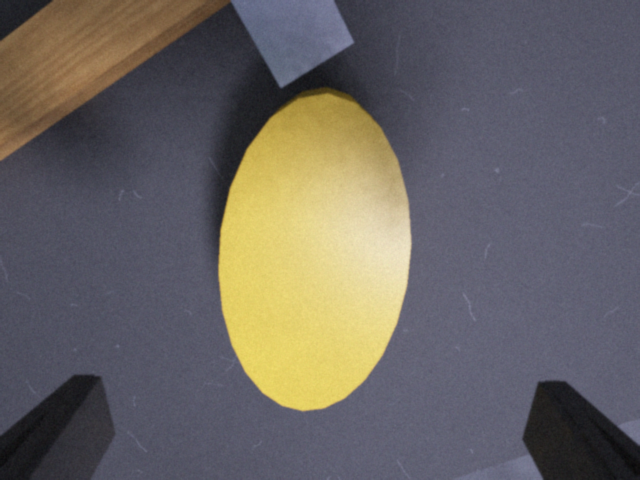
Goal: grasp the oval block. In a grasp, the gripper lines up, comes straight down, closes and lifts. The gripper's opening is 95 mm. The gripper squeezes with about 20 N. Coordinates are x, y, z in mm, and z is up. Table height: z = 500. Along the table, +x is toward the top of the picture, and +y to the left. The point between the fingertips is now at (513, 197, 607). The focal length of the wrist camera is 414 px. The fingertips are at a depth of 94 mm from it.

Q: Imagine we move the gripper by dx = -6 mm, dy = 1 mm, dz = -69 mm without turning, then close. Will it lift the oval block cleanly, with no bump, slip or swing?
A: No.
